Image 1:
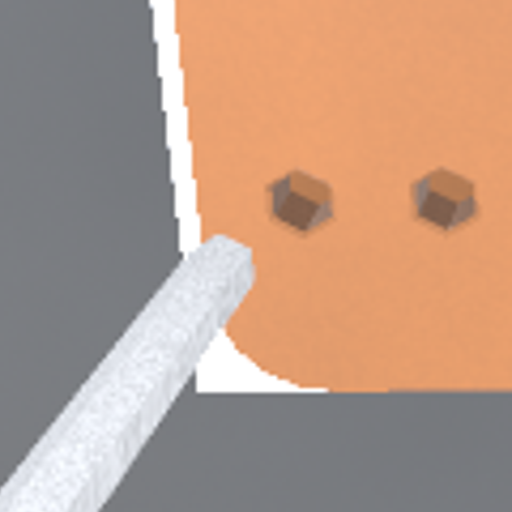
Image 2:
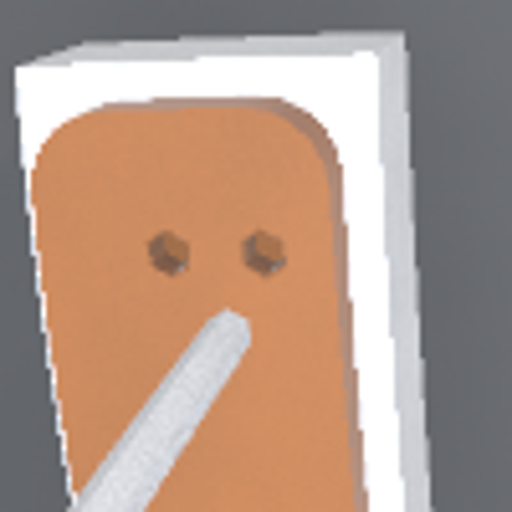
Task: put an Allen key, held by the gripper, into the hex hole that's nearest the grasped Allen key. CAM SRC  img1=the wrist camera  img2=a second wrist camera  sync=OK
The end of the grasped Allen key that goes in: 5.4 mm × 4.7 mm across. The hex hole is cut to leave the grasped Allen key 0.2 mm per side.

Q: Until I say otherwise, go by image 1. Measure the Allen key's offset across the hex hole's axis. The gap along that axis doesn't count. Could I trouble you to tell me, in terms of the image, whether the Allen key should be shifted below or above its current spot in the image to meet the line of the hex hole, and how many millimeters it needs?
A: Below, 3.2 mm
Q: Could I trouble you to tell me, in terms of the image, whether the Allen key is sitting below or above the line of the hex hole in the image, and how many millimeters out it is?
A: Above, 3.2 mm
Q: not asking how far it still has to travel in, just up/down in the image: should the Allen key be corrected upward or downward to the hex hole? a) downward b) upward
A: a
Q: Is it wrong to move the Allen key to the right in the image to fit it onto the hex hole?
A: No
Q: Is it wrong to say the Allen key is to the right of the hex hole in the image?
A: Yes
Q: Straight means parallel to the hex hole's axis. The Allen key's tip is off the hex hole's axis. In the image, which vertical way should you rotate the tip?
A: Up
